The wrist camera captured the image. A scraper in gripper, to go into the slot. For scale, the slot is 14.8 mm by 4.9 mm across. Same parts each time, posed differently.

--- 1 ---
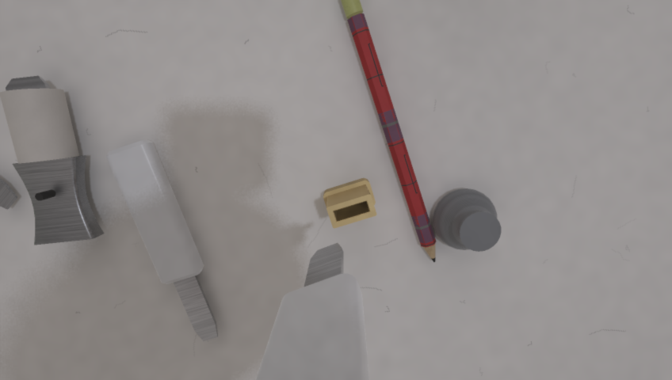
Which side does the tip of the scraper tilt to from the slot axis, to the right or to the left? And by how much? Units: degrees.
Right, 2°
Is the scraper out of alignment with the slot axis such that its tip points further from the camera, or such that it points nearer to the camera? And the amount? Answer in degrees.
Nearer, 1°
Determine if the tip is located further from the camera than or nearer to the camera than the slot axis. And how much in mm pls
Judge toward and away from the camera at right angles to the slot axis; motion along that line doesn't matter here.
Further, 7.2 mm
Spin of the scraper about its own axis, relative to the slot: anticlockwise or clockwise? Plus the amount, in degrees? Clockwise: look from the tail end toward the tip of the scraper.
Anticlockwise, 4°
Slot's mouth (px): x=351, y=211

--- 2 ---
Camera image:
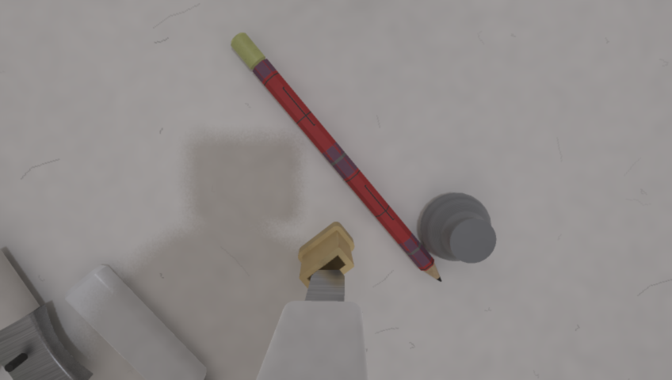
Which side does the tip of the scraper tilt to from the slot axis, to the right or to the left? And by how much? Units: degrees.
Right, 3°
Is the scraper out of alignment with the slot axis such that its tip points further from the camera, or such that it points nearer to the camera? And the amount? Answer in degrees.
Further, 3°
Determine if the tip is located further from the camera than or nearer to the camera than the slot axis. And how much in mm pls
Nearer, 1.3 mm
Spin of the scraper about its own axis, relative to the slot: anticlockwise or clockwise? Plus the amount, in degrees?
Clockwise, 38°
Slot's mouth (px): x=326, y=271

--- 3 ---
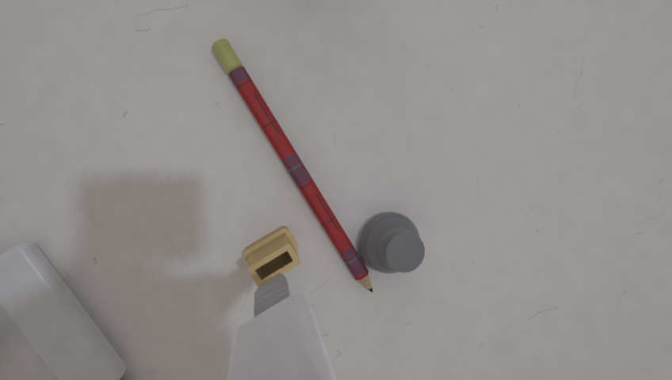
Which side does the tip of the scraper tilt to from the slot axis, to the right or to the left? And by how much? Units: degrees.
Right, 1°
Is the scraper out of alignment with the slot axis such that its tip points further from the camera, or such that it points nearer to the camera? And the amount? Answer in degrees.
Nearer, 1°
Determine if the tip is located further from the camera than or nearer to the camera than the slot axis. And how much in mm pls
Further, 1.0 mm
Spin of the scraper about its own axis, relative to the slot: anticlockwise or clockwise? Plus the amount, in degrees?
0°
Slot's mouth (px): x=274, y=265

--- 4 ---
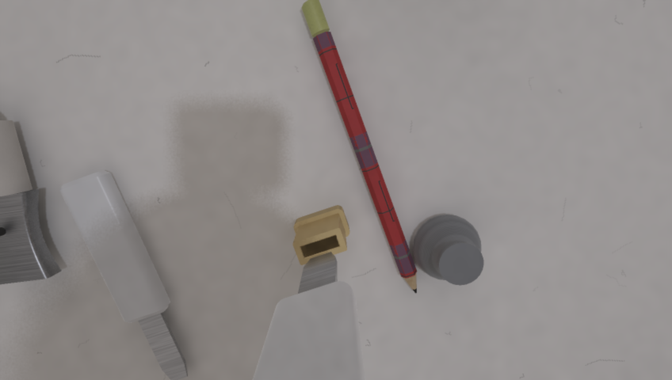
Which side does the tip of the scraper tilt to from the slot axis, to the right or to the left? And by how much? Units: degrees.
0°
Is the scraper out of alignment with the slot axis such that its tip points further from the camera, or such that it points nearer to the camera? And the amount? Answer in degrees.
Further, 1°
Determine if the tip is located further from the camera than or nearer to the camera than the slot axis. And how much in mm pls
Further, 0.8 mm
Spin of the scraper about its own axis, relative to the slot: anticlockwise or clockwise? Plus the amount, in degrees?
0°
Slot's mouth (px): x=319, y=246

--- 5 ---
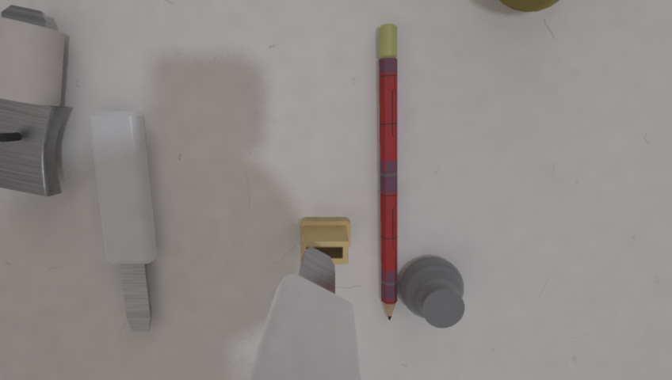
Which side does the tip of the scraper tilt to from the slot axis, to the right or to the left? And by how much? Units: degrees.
0°
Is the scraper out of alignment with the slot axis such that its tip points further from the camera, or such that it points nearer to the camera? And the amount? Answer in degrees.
0°
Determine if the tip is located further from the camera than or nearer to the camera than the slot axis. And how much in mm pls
Nearer, 5.1 mm
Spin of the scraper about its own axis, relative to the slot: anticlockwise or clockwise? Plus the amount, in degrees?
Clockwise, 29°
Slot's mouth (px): x=324, y=253

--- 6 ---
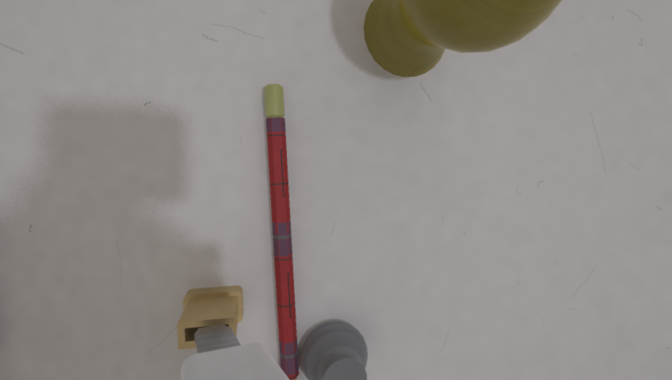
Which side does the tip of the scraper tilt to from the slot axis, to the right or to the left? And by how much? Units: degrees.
Left, 9°
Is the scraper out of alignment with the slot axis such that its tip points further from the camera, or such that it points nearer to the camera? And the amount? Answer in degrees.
Further, 10°
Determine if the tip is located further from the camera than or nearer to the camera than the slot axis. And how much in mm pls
Nearer, 2.7 mm
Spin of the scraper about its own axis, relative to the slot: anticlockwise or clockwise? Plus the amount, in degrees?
0°
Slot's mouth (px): x=206, y=333

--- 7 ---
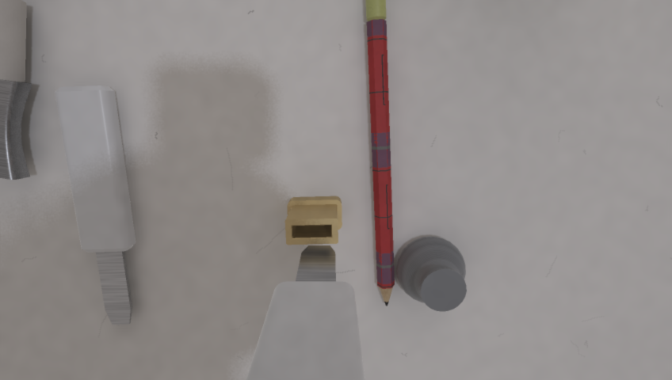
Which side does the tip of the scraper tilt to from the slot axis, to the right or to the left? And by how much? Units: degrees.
0°
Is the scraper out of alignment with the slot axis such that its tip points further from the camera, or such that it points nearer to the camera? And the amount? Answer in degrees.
Nearer, 1°
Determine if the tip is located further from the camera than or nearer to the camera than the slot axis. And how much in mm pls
Further, 4.5 mm
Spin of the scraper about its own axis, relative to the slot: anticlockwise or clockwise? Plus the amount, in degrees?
Clockwise, 2°
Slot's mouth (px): x=311, y=231
